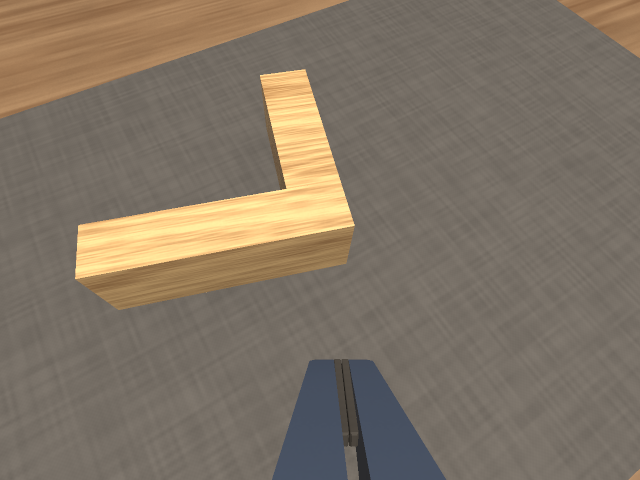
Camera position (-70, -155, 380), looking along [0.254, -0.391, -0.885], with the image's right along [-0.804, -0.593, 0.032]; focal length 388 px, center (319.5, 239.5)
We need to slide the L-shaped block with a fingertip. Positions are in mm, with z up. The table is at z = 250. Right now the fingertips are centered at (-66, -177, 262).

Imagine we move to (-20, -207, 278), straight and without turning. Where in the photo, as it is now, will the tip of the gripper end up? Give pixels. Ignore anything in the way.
(279, 188)

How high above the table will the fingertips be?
28 mm

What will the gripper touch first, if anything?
The L-shaped block
